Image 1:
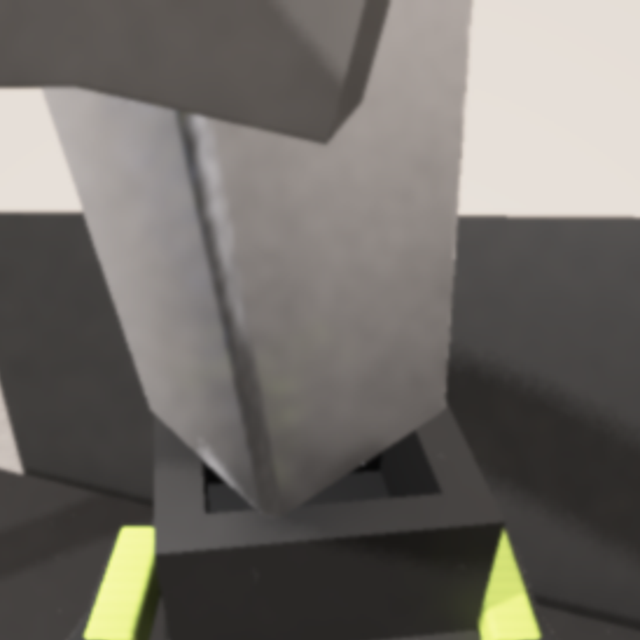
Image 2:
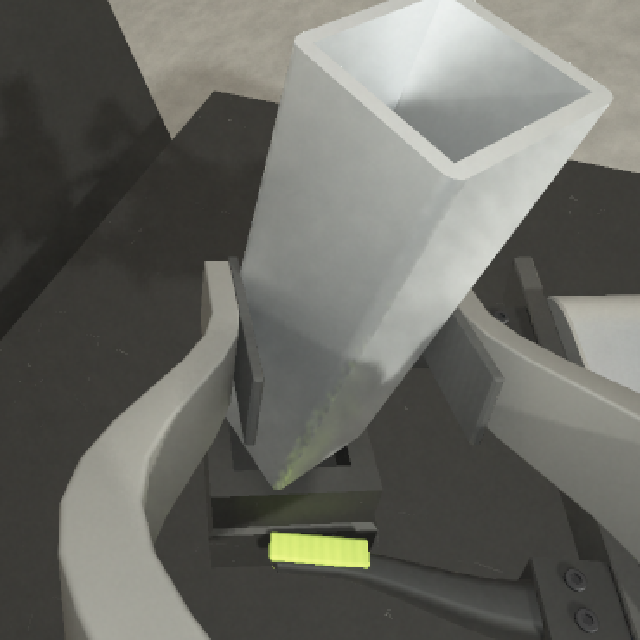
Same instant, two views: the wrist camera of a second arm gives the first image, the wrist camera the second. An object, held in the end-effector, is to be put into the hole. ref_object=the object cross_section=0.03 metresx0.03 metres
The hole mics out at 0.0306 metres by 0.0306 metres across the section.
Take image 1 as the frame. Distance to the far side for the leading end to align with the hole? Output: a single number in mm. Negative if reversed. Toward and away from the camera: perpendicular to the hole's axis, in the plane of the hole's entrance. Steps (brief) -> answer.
Image 1: leading end at (293, 404), hole at (308, 434)
Image 2: leading end at (285, 411), hole at (283, 413)
Let g be the gap along the axis, d the offset away from image 1's camera, and s the offset to the right in image 1
s ≈ -2.2 mm
In image 1 it looks 3.9 mm out along the axis: 0.82 g + 0.58 d + 0.01 s = 3.9
In image 2 it looks 0.7 mm across the axis (right is positive): -1.0 d - 0.09 s = 0.7
Solving: g = 5.1 mm, d = -0.5 mm
Answer: 0.5

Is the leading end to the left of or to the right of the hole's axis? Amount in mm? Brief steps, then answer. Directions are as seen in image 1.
Leading end at (293, 404), hole at (308, 434)
Gap along the axis ≈ 5.2 mm
Pushed straight in, it lands at (293, 435)
Its miss has a component of 15.2 px left
Scale that way ≈ 7.08 px/mm
Offset = 15.2 / 7.08 = 2.1 mm
Answer: 2.1 mm left

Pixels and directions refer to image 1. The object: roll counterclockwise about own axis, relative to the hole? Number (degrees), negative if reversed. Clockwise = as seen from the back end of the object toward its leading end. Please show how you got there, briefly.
Across its leading end, its midline runs from (202, 458) to (376, 355)
Matched to the hole, that would run from (184, 422) to (401, 385)
So it's rolled about 30° counterclockwise
Answer: 30

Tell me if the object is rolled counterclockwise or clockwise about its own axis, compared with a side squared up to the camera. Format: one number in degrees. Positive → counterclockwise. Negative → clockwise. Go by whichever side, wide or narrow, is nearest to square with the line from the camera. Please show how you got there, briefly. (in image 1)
Across its leading end, its midline runs from (202, 458) to (376, 355)
Square to the camera, that would run from (184, 419) to (402, 389)
So it's rolled about 32° counterclockwise
Answer: 32

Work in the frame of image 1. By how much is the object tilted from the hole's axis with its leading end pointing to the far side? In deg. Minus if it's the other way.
8

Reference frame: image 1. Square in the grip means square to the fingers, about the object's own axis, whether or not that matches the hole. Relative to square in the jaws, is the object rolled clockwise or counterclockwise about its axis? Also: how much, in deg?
30 deg counterclockwise

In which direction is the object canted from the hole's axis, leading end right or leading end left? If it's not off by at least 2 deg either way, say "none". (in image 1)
right

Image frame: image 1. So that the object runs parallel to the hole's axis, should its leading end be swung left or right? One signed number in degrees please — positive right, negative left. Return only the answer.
-6
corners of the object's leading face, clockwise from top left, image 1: (143, 403), (310, 311), (451, 405), (271, 523)
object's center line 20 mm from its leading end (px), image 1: (274, 269)
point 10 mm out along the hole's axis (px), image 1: (309, 371)
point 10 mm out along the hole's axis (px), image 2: (284, 394)
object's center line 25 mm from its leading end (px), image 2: (304, 371)
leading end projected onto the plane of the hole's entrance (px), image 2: (285, 420)

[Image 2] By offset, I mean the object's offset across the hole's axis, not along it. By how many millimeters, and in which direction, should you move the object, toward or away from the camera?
2.1 mm away from the camera

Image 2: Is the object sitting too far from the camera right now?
No
